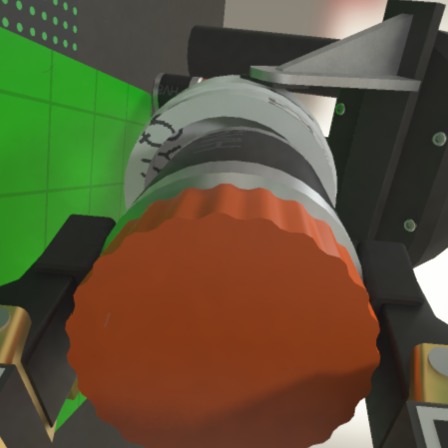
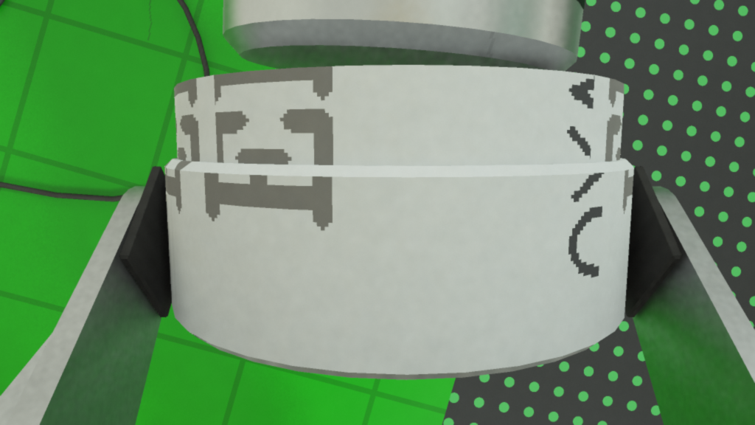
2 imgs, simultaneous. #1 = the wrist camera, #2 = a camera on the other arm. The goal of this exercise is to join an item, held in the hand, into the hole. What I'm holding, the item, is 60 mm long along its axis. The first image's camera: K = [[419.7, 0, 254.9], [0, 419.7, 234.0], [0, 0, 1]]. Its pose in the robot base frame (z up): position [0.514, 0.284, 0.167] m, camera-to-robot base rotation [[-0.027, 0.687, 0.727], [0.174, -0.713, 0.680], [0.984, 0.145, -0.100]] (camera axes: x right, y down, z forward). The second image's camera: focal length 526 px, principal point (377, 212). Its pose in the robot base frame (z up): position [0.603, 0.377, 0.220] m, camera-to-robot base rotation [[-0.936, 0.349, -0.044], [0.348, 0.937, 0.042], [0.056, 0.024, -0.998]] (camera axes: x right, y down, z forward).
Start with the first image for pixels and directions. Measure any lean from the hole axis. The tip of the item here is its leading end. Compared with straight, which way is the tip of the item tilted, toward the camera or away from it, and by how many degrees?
Away from the camera, 4°

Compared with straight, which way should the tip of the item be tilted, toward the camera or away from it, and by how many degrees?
Toward the camera, 4°
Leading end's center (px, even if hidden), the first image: (240, 209)
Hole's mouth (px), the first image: (229, 203)
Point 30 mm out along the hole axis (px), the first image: (214, 259)
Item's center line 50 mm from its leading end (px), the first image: (228, 318)
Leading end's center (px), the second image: (397, 70)
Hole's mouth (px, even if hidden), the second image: (396, 95)
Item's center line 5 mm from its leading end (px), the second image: (400, 30)
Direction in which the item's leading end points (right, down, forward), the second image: [-0.07, 0.98, 0.16]
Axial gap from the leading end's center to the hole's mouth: 0.0029 m
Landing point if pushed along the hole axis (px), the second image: (397, 92)
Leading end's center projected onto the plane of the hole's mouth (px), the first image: (241, 205)

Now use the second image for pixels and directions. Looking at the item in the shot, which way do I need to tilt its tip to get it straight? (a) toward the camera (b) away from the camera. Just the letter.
a

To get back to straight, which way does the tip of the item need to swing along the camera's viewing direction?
Toward the camera
